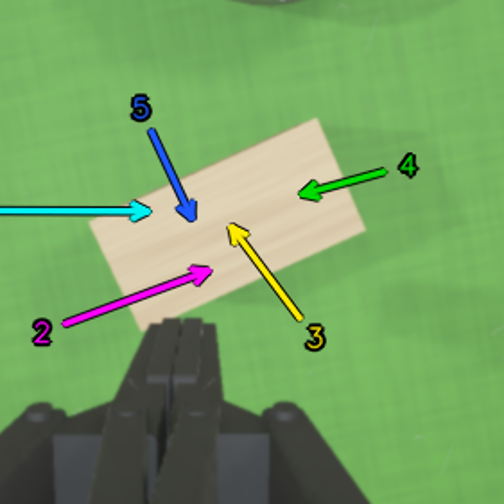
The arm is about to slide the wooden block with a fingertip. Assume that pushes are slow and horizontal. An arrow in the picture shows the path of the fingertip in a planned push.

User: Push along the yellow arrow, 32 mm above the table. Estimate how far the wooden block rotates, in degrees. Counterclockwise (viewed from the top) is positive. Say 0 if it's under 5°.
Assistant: 0
